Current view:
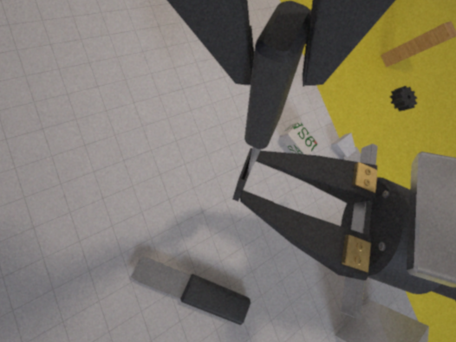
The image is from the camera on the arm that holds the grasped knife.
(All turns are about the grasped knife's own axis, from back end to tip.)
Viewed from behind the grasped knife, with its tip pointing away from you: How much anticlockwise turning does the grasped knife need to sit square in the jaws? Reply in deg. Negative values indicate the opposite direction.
21

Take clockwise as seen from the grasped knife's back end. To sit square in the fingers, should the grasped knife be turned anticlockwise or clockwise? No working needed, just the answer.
anticlockwise
